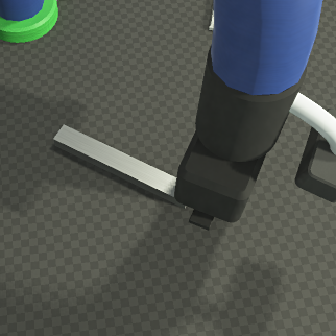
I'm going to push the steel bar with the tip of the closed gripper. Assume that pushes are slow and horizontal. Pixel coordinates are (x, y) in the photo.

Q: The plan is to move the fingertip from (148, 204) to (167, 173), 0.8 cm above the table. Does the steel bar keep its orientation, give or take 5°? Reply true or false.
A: false
